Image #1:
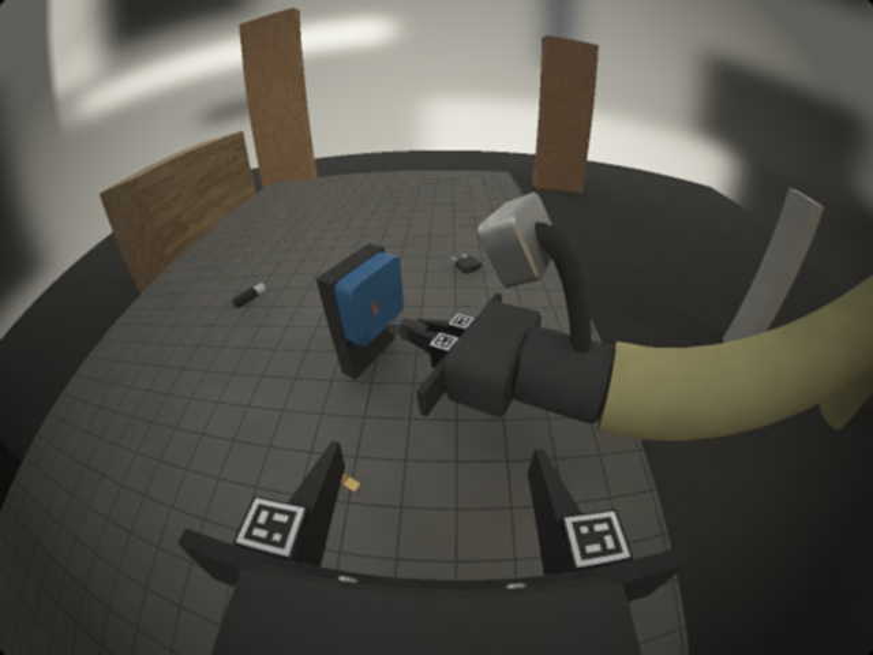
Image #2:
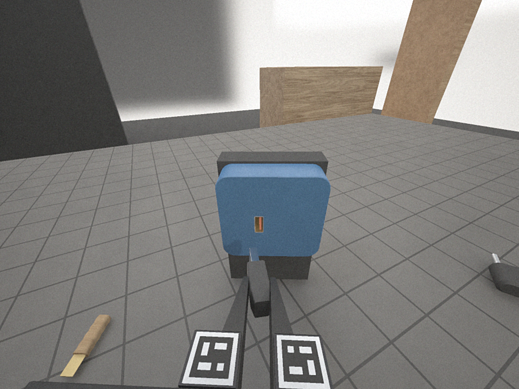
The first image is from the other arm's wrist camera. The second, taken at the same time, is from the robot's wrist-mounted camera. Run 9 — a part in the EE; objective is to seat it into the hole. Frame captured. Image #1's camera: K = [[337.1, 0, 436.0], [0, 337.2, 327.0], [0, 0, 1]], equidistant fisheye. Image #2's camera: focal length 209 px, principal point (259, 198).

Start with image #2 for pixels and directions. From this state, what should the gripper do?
Tilt the part's back end 10° to the left, pivoting on its tip. Move the part 3 mm to the right and 10 mm nearer to the camera. Then guide it straight in.
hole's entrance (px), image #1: (375, 308)
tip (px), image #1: (389, 325)
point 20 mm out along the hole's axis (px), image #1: (393, 315)
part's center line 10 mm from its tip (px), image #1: (399, 328)
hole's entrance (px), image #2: (258, 224)
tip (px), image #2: (252, 254)
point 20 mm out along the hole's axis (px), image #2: (257, 246)
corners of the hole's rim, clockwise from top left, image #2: (254, 216), (262, 216), (262, 232), (255, 232)
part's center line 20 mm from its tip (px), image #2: (257, 283)
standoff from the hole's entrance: 16 mm
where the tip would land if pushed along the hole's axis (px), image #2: (254, 236)
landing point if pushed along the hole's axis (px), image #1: (374, 319)
